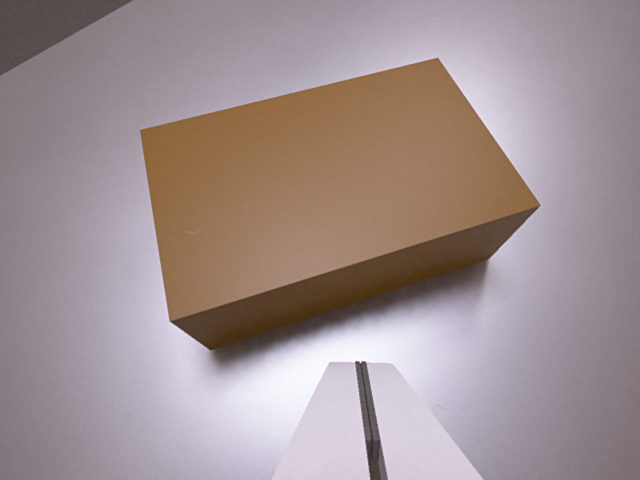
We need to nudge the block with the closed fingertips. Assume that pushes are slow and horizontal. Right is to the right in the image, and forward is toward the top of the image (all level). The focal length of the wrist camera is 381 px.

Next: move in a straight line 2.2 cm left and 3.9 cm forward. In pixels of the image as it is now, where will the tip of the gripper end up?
[289, 245]

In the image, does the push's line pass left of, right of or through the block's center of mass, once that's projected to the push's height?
Left of it

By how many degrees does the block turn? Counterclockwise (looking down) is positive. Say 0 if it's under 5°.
-23

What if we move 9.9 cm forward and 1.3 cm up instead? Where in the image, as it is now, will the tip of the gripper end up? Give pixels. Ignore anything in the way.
[350, 84]
